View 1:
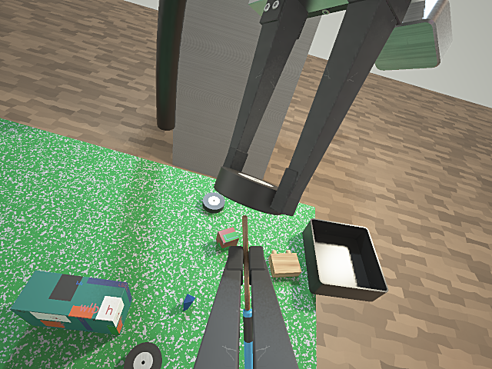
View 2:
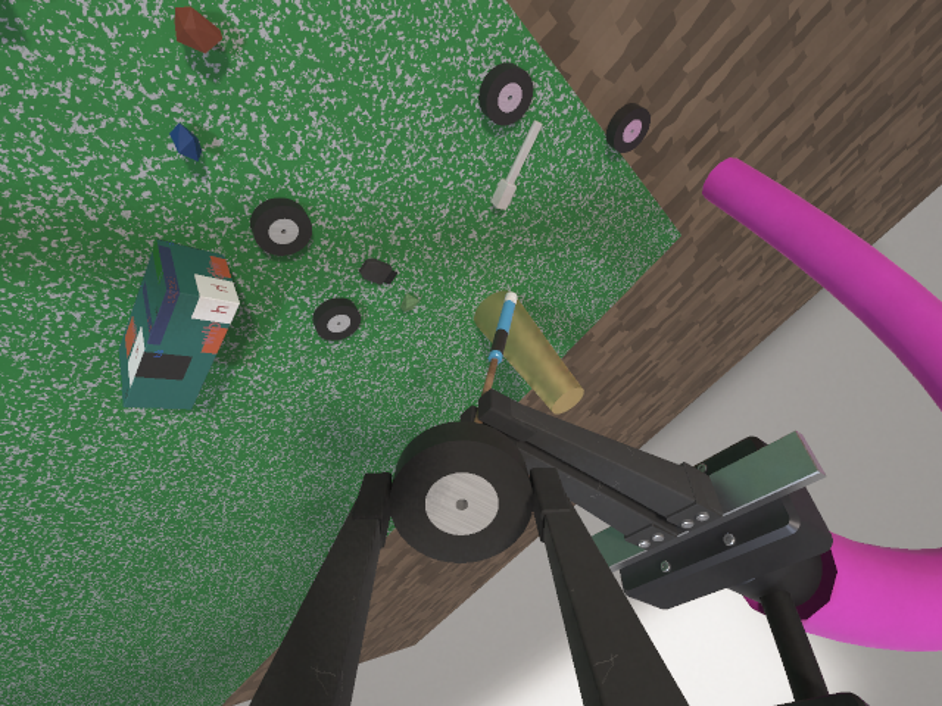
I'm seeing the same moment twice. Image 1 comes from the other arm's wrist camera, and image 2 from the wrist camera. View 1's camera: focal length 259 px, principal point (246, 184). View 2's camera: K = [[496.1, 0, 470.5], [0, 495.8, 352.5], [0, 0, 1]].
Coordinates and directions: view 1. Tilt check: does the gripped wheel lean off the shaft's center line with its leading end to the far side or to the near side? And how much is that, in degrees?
1° to the near side

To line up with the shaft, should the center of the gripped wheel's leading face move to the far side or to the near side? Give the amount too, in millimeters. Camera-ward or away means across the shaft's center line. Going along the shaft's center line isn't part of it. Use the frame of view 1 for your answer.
1.6 mm to the near side

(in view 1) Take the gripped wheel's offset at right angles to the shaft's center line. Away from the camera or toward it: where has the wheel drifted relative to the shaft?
Away from it
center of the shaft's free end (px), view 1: (244, 215)
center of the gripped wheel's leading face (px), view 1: (247, 200)
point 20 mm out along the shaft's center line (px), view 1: (243, 181)
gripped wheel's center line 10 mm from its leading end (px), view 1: (253, 184)
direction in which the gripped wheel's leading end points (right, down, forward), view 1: [-0.36, 0.93, 0.10]
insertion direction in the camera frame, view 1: [0.03, 0.99, 0.13]
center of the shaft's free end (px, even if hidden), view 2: (466, 465)
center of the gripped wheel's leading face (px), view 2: (461, 480)
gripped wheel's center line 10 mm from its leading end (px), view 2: (461, 498)
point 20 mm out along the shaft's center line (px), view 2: (453, 514)
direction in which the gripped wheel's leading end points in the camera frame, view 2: [-0.03, -0.32, 0.95]
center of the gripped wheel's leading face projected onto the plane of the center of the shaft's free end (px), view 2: (466, 460)
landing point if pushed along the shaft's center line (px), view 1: (248, 214)
